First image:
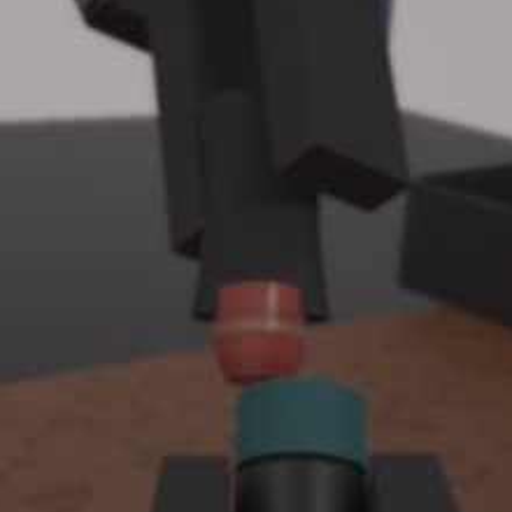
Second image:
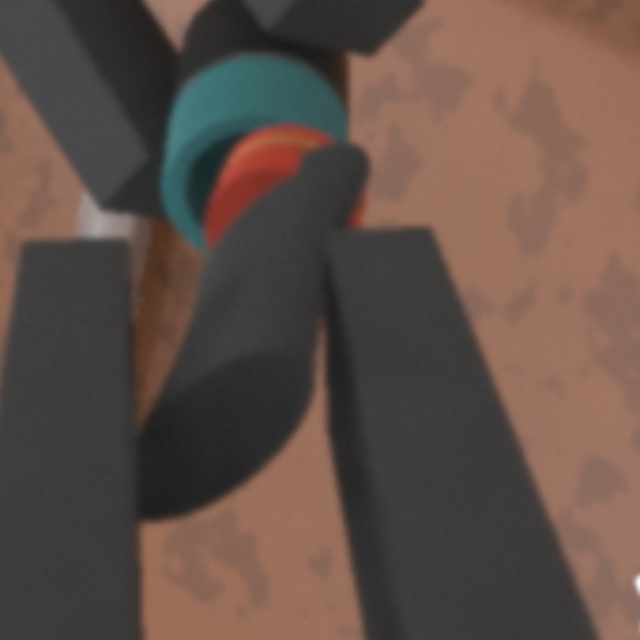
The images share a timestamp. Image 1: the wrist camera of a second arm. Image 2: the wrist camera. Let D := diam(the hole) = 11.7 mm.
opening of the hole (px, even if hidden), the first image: x=300, y=400
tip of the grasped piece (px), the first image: x=258, y=381
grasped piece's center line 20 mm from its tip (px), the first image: x=261, y=224
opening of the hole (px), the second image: x=256, y=193
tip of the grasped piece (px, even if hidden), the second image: x=300, y=174
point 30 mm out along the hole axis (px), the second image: x=241, y=438
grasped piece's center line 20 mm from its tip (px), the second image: x=258, y=299
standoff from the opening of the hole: 2.5 mm
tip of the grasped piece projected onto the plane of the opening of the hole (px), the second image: x=300, y=157
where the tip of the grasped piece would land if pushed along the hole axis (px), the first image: x=258, y=401

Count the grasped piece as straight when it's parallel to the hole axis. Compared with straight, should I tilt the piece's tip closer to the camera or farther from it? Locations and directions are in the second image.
Closer to the camera.

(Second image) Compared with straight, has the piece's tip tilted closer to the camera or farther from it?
Farther from the camera.

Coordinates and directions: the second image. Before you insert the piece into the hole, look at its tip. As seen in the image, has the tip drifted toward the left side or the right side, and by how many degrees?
The right side, 8 degrees

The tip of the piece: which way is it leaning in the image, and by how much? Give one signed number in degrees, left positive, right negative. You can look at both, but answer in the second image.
-8°

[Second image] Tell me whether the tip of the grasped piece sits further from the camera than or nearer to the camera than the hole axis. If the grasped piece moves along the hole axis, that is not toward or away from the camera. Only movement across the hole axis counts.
nearer

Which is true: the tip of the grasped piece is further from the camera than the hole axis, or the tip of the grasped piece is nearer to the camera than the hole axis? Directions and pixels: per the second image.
nearer

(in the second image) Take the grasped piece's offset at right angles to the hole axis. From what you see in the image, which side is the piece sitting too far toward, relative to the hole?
The right
